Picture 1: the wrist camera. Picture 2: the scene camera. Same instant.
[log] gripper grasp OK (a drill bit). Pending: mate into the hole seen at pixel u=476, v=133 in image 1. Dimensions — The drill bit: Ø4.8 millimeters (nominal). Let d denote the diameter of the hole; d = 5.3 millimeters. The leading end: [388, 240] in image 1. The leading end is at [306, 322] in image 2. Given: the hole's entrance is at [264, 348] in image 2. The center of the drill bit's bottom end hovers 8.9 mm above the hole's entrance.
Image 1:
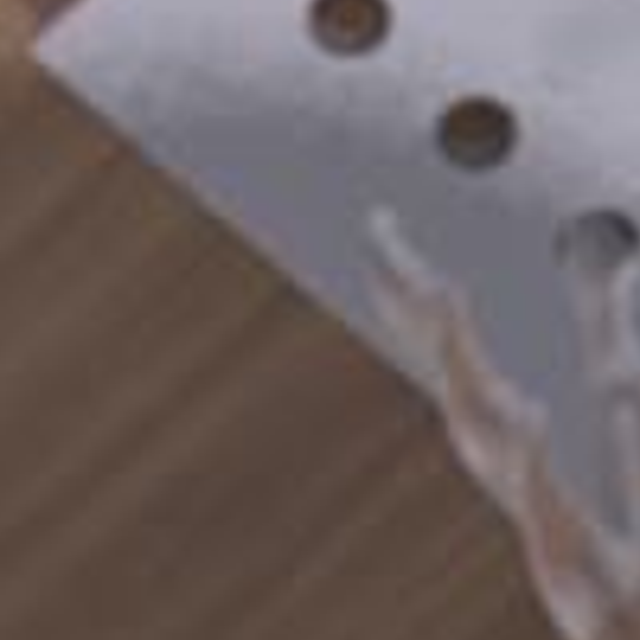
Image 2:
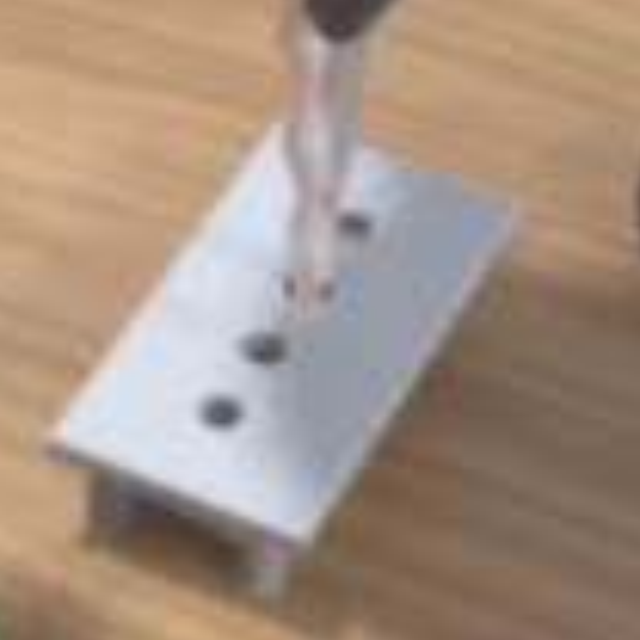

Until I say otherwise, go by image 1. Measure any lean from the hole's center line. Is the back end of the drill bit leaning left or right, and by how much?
Right, 18°
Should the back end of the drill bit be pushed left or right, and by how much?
Left, 18°
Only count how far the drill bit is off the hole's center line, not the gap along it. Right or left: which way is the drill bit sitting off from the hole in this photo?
left
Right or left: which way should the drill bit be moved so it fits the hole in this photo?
right
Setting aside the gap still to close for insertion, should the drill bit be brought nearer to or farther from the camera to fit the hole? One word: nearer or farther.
nearer
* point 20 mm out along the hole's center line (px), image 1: [494, 331]
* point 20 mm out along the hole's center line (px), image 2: [286, 215]
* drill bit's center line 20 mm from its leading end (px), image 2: [304, 153]
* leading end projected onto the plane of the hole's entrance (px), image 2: [296, 379]
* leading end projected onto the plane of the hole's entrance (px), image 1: [387, 157]
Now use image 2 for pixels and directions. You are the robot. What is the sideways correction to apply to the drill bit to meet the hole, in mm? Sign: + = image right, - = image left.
-4 mm
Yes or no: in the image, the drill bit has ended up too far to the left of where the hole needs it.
No
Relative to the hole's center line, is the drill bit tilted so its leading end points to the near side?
yes
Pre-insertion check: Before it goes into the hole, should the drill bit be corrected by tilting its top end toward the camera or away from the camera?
Its top end should be tilted 15° toward the camera.
